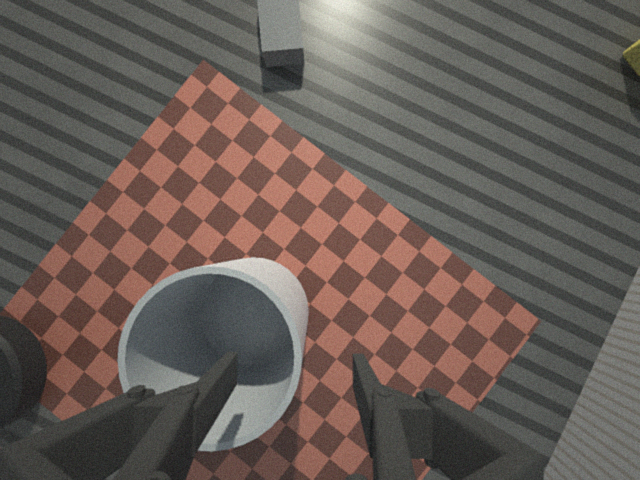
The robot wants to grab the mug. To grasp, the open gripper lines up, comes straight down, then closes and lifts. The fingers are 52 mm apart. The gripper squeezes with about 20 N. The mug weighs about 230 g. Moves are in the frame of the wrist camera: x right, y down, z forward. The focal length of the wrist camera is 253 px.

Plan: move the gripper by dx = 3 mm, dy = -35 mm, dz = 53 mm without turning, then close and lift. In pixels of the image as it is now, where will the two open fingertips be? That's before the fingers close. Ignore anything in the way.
[268, 274] and [346, 275]

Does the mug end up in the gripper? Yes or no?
No

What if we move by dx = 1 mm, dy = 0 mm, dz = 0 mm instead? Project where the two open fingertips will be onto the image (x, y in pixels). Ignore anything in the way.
[238, 368] and [353, 369]
